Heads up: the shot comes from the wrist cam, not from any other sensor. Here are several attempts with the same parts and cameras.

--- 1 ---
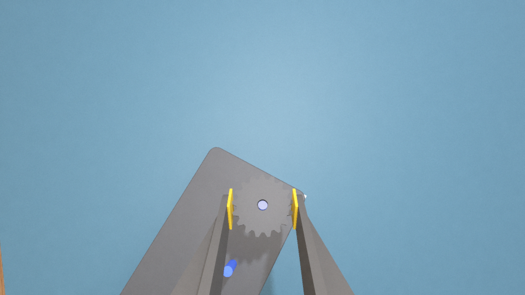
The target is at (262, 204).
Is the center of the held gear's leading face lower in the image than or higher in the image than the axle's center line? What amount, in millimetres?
1.2 mm lower
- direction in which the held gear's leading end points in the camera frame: [0.00, 0.31, 0.95]

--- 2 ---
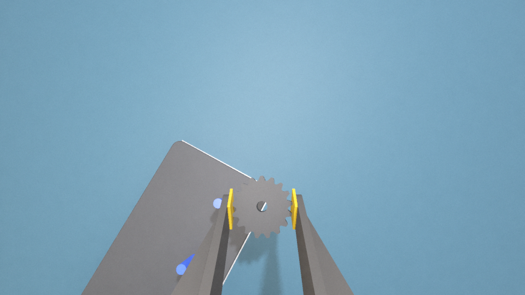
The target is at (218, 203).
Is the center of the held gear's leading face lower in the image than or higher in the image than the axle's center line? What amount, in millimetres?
1.2 mm lower
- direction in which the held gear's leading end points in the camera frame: [0.07, 0.16, 0.98]

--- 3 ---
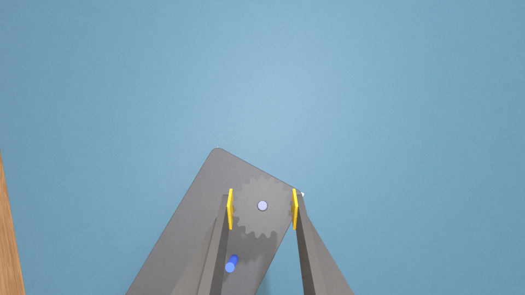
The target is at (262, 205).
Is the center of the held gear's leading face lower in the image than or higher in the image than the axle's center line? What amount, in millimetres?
0.0 mm
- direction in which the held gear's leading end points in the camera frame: [0.00, 0.22, 0.98]
